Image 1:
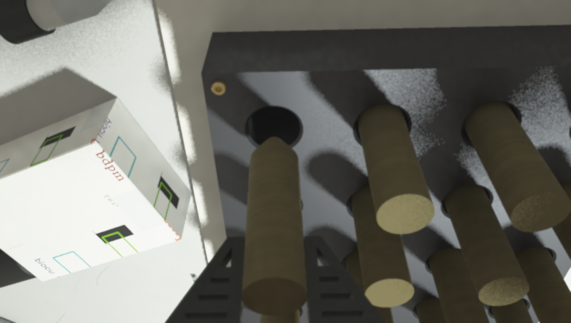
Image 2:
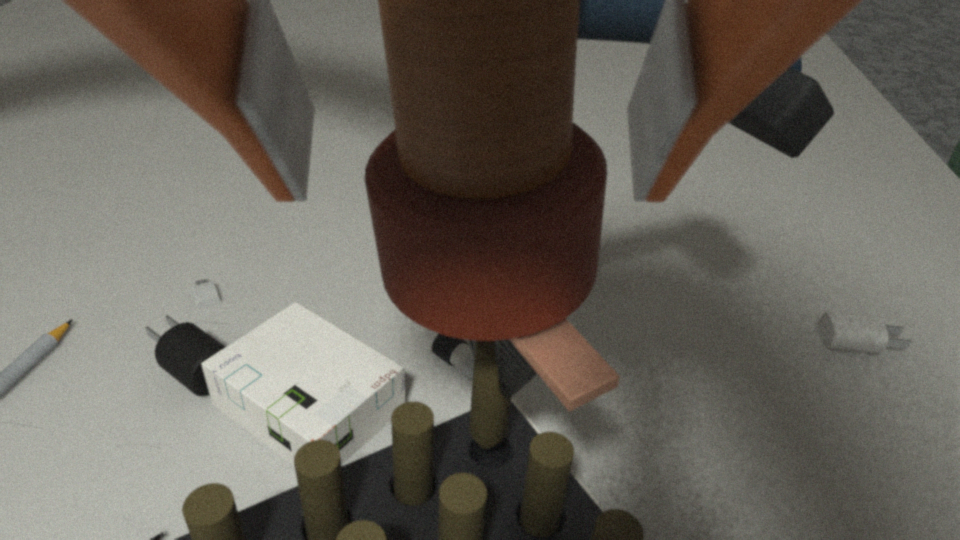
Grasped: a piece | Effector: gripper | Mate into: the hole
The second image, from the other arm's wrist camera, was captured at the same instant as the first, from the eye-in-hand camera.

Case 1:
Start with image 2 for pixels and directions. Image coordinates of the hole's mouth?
[490, 447]
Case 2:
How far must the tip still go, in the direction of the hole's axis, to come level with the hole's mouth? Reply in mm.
5 mm
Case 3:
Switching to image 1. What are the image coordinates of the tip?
[274, 143]
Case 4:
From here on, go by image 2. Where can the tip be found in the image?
[486, 443]
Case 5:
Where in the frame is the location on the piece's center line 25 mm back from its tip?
[490, 407]
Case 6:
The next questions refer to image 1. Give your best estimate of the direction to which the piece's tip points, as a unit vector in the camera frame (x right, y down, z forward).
[-0.02, -0.64, 0.77]
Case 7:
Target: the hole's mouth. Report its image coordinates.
[274, 130]
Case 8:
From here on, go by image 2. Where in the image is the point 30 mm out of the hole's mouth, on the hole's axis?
[494, 404]
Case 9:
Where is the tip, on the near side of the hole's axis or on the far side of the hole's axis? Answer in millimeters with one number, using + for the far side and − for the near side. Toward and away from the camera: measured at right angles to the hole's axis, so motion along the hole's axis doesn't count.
-2
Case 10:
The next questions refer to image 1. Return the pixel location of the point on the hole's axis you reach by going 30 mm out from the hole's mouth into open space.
[272, 185]
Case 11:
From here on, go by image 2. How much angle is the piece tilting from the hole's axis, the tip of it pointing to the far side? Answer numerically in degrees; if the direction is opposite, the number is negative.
1
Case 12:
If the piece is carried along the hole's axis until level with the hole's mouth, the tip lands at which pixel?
[485, 450]
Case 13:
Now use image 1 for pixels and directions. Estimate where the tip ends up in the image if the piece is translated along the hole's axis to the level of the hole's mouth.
[274, 135]
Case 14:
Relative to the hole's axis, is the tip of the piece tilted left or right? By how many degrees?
left, 1 degree
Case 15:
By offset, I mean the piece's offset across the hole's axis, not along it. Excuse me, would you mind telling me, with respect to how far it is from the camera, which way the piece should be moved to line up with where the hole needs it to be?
Nearer the camera
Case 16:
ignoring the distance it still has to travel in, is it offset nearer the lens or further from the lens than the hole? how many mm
further from the lens, 3 mm
